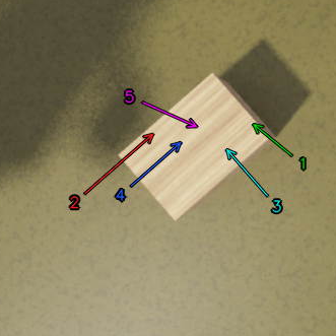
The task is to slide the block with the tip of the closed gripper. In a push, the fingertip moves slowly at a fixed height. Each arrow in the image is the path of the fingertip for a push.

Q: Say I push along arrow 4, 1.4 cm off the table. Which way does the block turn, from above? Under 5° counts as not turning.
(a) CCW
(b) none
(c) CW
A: c
